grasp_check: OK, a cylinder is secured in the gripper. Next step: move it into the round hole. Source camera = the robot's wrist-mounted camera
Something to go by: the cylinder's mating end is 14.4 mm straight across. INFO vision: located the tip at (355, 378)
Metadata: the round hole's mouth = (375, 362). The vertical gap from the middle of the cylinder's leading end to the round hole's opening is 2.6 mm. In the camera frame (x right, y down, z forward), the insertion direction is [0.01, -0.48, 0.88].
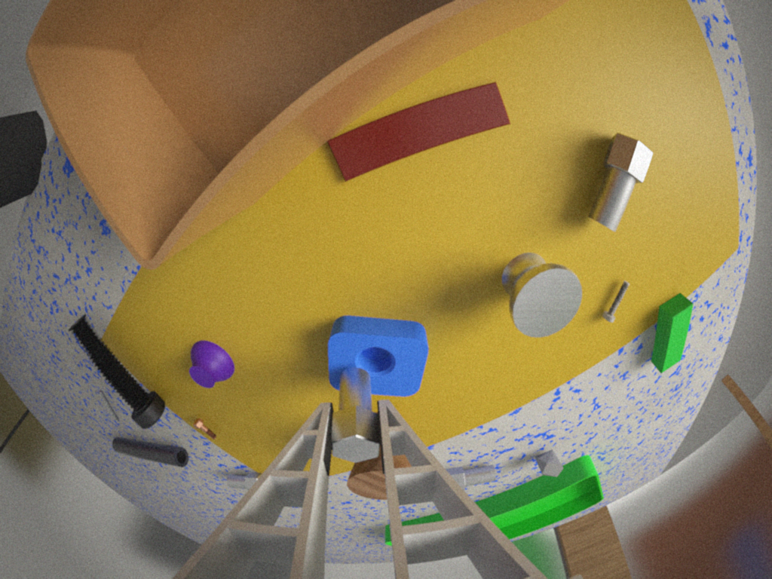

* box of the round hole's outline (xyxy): [358, 349, 392, 374]

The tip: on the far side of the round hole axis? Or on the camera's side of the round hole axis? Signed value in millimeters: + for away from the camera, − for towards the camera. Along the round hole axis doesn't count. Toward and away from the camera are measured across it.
9.2

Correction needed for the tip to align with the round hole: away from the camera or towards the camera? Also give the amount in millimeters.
9.2 mm towards
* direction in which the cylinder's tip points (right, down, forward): [-0.08, -0.47, 0.88]
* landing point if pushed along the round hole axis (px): (355, 374)

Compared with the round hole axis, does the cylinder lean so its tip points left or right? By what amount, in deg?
5° left

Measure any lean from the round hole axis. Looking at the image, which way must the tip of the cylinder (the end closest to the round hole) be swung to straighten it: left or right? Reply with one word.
right
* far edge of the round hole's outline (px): (373, 374)
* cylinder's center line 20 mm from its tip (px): (355, 410)
